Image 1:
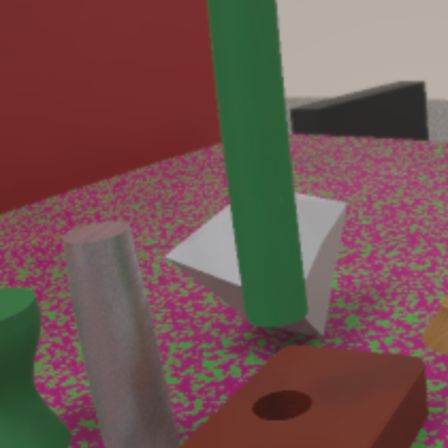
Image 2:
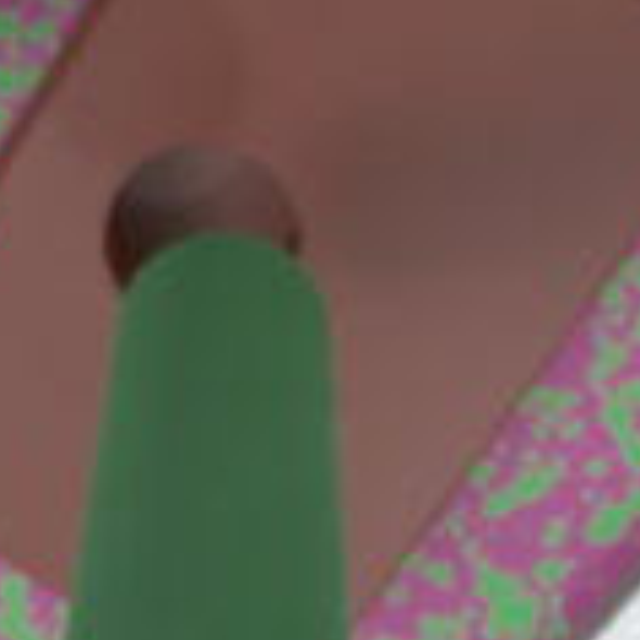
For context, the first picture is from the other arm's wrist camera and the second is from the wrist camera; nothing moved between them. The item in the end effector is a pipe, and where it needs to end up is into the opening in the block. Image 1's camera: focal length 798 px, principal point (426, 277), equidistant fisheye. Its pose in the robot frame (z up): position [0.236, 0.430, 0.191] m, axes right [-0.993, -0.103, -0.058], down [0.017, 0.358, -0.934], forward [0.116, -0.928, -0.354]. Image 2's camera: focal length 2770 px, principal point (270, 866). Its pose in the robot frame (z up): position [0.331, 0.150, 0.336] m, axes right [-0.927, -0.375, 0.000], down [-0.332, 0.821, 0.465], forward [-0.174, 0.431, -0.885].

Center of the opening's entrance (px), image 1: (282, 405)
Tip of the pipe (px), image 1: (277, 313)
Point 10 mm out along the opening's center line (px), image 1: (277, 377)
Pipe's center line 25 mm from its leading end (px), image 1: (266, 234)
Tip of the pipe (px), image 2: (223, 339)
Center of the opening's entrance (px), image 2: (201, 241)
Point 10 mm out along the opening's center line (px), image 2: (199, 269)
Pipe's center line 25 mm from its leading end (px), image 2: (219, 431)
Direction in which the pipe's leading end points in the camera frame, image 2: [0.00, -0.47, 0.89]
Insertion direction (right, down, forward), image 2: [0.00, -0.47, 0.89]
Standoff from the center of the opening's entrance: 31.3 mm
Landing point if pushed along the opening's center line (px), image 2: (228, 244)
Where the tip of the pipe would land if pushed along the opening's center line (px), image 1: (290, 404)

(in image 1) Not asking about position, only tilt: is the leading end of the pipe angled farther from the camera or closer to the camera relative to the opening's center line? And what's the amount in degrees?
0°

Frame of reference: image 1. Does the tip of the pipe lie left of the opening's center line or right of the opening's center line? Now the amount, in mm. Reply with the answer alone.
2.7 mm right

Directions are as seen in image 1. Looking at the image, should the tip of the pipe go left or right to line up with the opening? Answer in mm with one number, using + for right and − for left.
-2.7

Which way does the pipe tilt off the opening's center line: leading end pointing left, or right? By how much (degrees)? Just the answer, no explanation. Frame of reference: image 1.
0°
